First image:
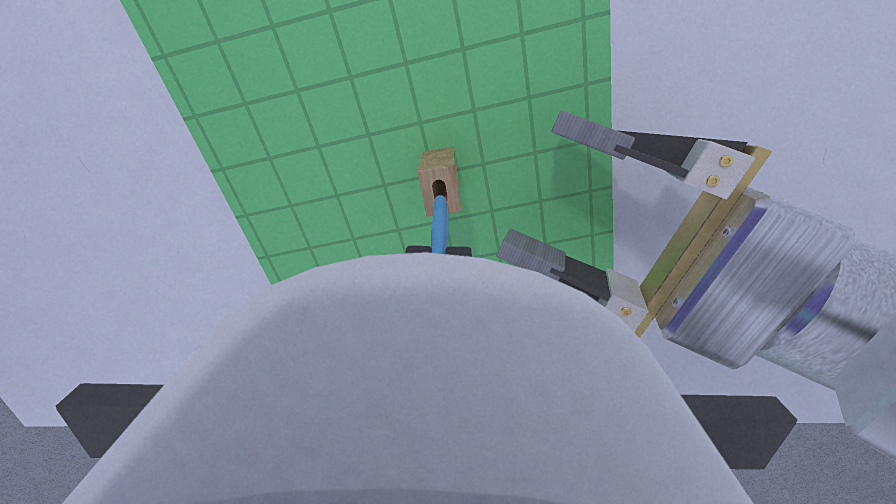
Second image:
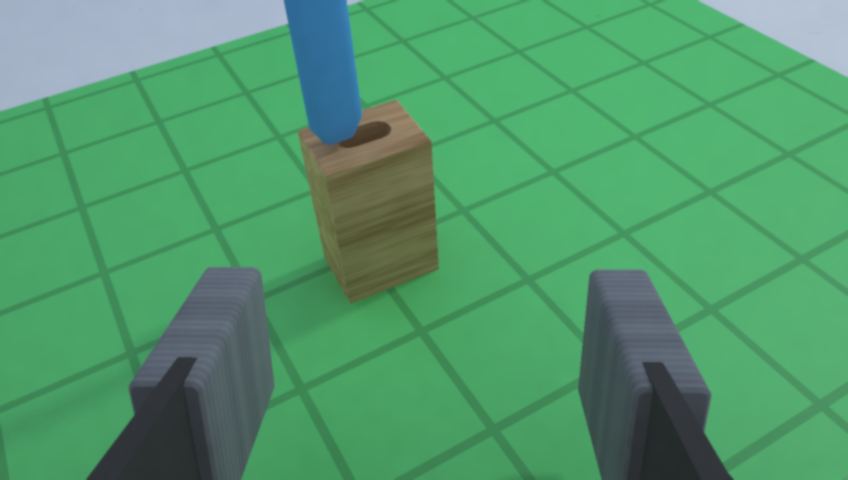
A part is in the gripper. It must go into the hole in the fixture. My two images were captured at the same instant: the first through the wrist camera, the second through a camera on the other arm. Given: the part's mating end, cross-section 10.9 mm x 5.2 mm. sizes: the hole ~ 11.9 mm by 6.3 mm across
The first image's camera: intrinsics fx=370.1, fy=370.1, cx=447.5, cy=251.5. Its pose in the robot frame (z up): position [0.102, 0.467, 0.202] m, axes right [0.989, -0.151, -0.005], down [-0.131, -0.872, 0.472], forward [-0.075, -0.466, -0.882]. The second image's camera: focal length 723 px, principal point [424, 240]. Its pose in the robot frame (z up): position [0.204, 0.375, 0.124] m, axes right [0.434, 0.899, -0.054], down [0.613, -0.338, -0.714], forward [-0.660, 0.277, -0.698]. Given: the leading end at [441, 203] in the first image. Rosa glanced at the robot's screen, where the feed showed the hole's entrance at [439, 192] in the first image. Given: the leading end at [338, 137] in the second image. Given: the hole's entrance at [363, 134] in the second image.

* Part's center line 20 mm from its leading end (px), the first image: [440, 220]
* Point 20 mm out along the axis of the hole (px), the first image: [438, 208]
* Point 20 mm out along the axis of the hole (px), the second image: [350, 45]
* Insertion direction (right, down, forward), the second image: [0.05, 0.71, 0.70]
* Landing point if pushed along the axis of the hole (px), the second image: [339, 142]
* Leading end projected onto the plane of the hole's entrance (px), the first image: [441, 202]
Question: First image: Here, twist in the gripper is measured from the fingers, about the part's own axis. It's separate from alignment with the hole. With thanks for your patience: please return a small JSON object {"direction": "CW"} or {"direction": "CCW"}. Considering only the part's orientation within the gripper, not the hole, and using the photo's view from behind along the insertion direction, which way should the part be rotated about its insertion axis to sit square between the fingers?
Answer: {"direction": "CW"}
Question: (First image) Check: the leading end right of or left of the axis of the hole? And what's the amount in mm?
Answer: 1.2 mm right
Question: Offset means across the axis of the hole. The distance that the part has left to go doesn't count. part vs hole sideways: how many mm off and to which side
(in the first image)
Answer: 1.2 mm, right
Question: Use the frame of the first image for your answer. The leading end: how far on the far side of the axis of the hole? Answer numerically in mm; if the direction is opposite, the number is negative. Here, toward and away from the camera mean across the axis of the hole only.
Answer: 5.0
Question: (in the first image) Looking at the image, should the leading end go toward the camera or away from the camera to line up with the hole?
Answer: Toward
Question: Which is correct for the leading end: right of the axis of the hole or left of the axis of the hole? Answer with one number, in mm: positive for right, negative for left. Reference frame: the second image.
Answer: -4.9
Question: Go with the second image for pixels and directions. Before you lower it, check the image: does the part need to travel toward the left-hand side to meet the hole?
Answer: No
